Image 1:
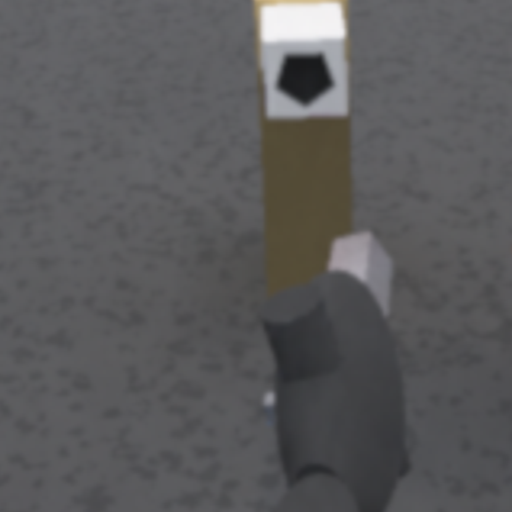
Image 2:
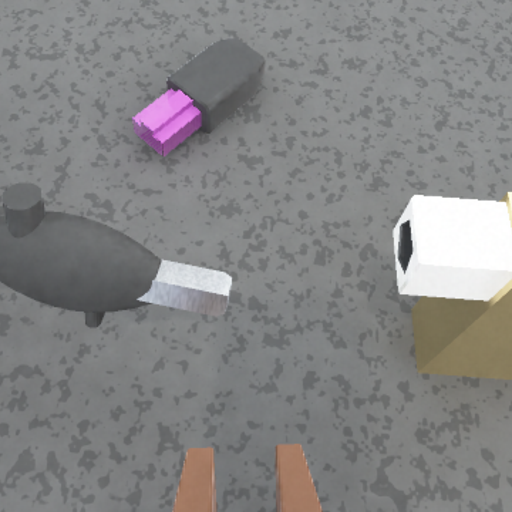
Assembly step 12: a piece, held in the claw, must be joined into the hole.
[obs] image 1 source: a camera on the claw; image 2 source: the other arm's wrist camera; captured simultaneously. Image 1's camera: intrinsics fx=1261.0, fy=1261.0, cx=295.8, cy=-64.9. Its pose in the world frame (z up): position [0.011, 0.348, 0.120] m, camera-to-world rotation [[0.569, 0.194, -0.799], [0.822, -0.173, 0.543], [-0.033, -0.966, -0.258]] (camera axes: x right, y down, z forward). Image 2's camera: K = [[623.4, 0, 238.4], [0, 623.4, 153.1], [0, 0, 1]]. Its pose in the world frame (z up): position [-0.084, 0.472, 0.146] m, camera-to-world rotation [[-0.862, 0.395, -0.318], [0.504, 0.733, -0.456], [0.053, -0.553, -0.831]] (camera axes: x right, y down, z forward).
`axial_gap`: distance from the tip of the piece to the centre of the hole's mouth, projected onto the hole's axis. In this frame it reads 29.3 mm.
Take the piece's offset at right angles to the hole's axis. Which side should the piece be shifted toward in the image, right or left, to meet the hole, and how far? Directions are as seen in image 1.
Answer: Left, 5.4 mm

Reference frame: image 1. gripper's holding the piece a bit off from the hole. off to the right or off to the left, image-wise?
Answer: to the right
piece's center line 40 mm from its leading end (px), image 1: (333, 452)
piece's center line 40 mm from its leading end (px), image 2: (20, 253)
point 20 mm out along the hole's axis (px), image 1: (308, 131)
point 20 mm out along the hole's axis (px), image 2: (288, 236)
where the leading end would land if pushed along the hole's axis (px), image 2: (387, 308)
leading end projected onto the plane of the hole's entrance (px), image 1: (348, 158)

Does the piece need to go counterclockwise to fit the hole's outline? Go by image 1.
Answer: No

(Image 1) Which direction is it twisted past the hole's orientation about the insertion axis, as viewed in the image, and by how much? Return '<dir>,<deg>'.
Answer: counterclockwise,15
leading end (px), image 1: (360, 253)
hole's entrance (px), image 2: (404, 245)

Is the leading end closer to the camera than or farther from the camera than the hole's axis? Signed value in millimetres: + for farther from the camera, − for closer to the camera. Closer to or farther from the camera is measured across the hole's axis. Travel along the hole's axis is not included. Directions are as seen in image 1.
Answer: 13.9

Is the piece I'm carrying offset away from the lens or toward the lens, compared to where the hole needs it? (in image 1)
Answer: It's offset away from the lens.
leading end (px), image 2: (228, 296)

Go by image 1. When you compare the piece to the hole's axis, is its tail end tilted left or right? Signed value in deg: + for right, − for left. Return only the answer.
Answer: -8

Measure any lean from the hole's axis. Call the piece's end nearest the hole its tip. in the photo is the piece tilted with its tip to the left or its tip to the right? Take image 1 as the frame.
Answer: right
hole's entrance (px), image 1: (304, 77)
